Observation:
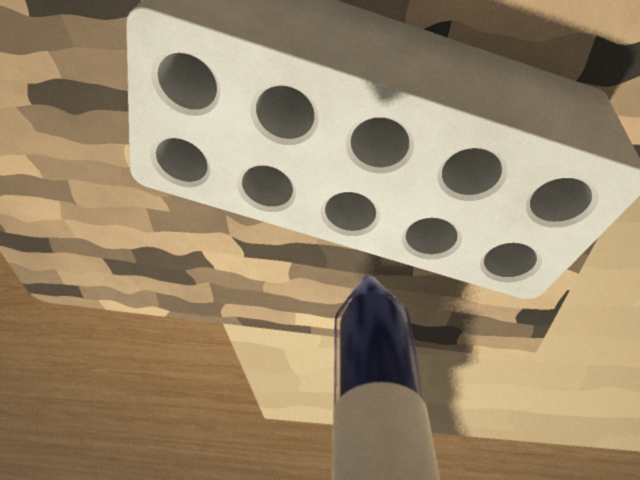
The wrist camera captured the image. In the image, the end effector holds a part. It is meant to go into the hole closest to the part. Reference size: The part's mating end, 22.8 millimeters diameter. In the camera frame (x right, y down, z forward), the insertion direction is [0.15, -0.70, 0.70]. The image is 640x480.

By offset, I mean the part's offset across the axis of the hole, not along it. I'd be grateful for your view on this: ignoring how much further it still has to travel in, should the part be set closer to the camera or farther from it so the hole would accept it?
closer

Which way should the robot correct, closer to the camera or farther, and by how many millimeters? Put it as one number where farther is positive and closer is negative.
-4.2 mm

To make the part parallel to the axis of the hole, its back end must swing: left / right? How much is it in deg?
left, 6 degrees

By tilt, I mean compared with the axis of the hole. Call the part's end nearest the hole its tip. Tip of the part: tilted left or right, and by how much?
Left by 6°

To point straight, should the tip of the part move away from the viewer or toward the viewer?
toward

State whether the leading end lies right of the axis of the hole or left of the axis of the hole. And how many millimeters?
right, 1.6 mm

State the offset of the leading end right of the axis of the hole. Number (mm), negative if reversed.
1.6

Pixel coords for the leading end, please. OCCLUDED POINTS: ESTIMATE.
[368, 282]

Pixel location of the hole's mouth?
[379, 145]

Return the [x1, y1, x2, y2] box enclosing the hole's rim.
[350, 119, 409, 169]

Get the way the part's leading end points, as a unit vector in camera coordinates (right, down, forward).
[0.03, -0.52, 0.85]

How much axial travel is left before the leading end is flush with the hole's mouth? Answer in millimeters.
75.4 mm

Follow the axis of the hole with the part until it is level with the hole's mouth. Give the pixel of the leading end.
[382, 154]

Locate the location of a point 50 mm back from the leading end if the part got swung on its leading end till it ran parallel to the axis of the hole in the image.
[353, 424]
